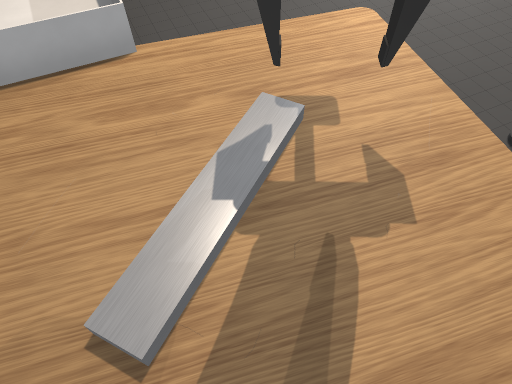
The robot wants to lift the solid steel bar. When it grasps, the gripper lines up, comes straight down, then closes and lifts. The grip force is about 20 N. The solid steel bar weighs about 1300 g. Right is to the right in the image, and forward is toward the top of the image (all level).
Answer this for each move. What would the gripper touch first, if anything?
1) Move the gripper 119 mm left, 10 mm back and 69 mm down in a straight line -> The solid steel bar
